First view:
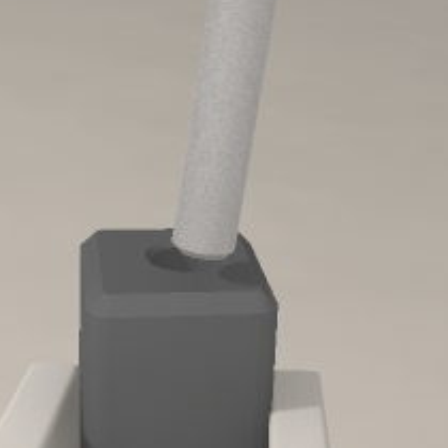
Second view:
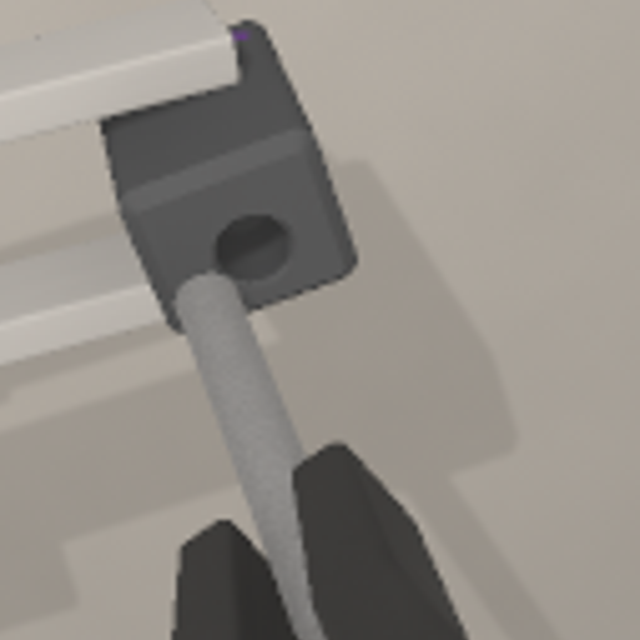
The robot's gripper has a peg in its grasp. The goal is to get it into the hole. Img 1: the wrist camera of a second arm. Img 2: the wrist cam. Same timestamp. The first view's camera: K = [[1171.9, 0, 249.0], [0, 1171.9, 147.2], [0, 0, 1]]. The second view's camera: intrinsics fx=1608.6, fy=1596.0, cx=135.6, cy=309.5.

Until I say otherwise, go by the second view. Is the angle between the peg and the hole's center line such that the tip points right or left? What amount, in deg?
Left, 3°
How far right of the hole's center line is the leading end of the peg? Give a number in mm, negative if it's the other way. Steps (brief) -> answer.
Tip at (203, 293), hole at (254, 251)
Gap along the axis ≈ 3.3 mm
Pushed straight in, it lands at (199, 278)
Its miss has a component of 60.4 px left
Scale that way ≈ 8.61 px/mm
Offset = 60.4 / 8.61 = 7.0 mm
Final answer: -7.0
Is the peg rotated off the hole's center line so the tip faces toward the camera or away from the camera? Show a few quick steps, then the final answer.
If it were straight, the peg would be seen about 34° from end-on
It's seen about 41° from end-on
Its tail end leans 41 - 34 = 7° away from the camera, so its tip points toward the camera
Final answer: Toward
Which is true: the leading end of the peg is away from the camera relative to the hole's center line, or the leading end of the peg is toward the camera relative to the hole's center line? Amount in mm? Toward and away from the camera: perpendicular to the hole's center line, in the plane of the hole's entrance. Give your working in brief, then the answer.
The second view: tip at (203, 293), hole at (254, 251)
The first view: tip at (202, 251), hole at (186, 255)
Let g be the gap along the axis, d the offset away from the second view's camera, and s the offset to the right in the second view
s ≈ -7.0 mm
In the second view it looks 2.6 mm out along the axis: 0.55 g + 0.84 d + 0.03 s = 2.6
In the first view it looks 0.5 mm out along the axis: 0.93 g + 0.03 d + 0.37 s = 0.5
Solving: g = 3.3 mm, d = 1.2 mm
Final answer: Away, 1.2 mm
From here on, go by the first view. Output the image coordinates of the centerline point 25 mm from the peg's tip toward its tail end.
(237, 36)
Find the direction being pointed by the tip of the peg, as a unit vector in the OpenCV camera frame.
[-0.16, 0.96, 0.21]
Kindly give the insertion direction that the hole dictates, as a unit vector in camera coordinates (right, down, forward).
[-0.05, 0.96, 0.28]
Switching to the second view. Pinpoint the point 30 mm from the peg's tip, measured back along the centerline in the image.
(275, 474)
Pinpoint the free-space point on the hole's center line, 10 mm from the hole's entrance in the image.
(270, 298)
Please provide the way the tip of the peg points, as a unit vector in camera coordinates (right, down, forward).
[-0.21, -0.62, 0.76]
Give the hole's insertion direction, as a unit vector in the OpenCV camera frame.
[-0.12, -0.55, 0.83]
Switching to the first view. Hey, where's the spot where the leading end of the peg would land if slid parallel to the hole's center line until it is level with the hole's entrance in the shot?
(201, 278)
